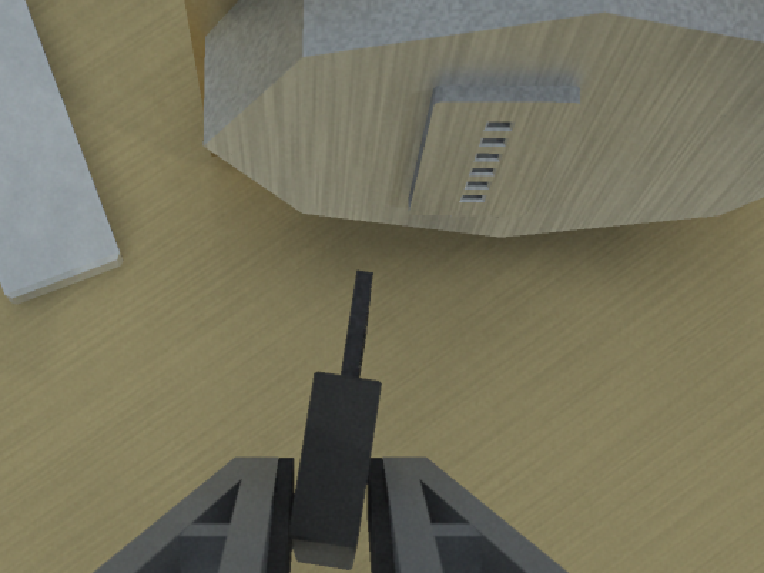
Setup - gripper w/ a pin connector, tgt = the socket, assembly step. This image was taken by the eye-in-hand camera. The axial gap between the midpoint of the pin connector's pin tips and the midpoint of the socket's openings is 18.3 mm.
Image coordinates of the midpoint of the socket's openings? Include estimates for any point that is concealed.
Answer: (485, 165)
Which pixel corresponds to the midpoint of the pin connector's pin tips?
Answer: (362, 304)
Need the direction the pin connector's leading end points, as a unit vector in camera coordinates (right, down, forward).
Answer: [0.15, -0.97, 0.20]
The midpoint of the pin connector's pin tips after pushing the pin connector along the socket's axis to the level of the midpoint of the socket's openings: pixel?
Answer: (361, 129)
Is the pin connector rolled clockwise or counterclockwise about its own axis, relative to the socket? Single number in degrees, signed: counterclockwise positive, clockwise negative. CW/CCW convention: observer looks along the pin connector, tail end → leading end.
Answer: 1
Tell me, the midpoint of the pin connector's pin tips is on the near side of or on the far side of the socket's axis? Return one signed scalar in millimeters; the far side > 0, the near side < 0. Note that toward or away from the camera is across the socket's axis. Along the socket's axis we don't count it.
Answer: -12.7
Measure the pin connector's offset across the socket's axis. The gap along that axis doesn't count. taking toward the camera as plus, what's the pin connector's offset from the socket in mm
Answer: +12.7 mm
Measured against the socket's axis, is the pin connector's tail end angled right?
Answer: No
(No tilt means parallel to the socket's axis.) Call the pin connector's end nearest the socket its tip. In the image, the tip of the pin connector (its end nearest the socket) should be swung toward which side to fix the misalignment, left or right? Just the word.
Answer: left
